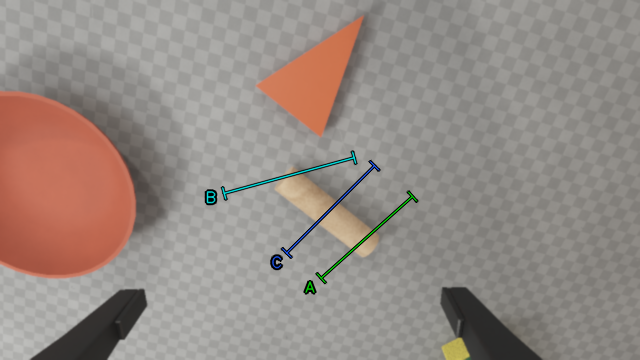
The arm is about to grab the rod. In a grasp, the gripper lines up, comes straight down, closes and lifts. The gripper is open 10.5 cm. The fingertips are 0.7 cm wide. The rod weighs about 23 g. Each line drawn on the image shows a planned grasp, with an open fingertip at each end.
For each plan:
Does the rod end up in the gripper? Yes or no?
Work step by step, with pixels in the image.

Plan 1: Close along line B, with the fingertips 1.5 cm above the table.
Open fingertips: (224, 193) and (354, 157)
Way in: clear.
The fingers overlap it by 0.8 cm from their tips.
They meet a corner or a slope.
That's too steep for friction to hold.
Answer: No
